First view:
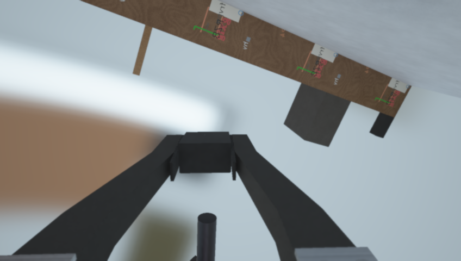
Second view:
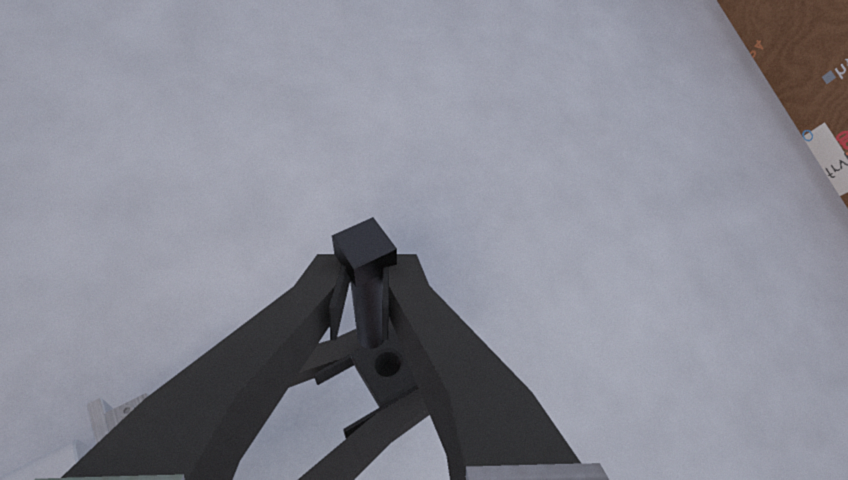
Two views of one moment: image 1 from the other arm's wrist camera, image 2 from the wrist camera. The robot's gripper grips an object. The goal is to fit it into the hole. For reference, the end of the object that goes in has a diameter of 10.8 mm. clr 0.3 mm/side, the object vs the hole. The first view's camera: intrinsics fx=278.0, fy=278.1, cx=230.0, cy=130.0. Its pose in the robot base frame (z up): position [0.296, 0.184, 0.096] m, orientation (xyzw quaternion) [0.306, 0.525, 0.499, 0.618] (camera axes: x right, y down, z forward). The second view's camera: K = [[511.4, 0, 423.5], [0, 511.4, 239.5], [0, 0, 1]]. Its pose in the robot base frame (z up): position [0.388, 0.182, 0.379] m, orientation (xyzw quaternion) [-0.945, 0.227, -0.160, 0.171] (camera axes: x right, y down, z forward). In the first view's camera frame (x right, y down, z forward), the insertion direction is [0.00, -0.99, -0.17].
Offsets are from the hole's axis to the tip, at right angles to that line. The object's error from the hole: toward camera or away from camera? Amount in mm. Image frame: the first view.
Toward camera, 3.1 mm.
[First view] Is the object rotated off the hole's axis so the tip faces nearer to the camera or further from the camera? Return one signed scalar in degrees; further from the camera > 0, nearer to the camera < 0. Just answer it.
-6
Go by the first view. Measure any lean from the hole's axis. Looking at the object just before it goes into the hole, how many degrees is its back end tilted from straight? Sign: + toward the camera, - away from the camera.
-6°
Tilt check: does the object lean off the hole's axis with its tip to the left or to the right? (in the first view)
right
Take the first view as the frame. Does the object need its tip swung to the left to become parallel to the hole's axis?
yes
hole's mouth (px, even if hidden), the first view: (206, 166)
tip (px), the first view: (207, 217)
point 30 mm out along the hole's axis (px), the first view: (207, 217)
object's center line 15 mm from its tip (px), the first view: (206, 240)
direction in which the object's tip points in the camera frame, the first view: [0.05, -0.96, -0.26]
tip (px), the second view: (371, 335)
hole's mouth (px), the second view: (387, 363)
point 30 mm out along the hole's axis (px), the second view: (378, 330)
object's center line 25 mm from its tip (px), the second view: (368, 302)
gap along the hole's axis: 28.9 mm
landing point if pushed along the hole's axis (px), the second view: (380, 366)
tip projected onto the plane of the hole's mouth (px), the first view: (206, 168)
